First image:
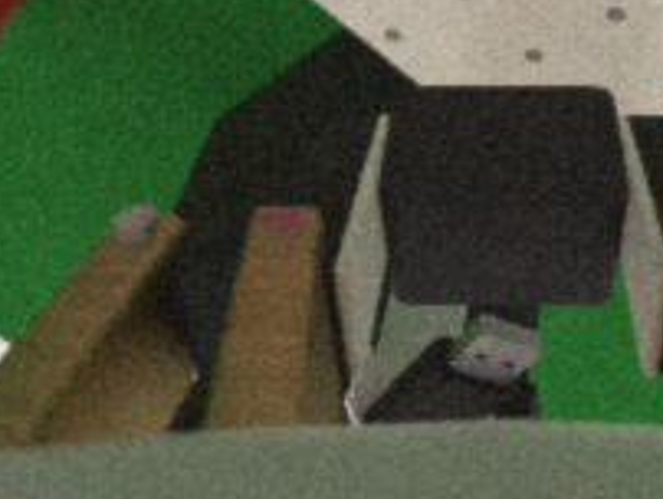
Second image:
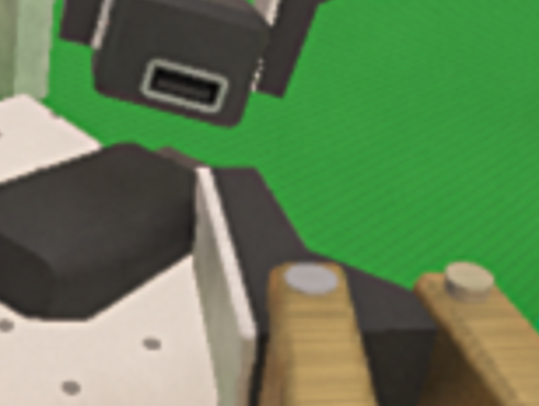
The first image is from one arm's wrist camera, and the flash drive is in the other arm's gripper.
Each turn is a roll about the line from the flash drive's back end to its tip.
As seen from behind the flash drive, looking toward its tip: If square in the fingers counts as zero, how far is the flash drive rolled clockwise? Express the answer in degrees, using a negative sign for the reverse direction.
19.0
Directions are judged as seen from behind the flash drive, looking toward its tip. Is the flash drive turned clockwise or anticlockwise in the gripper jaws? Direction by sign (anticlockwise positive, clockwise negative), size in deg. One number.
-19.0
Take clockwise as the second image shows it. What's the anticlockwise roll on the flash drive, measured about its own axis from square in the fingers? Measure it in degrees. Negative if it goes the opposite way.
-19.0
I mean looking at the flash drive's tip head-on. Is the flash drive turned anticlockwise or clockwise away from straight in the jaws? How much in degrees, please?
Anticlockwise, 19.0 deg
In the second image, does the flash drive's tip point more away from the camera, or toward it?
Away
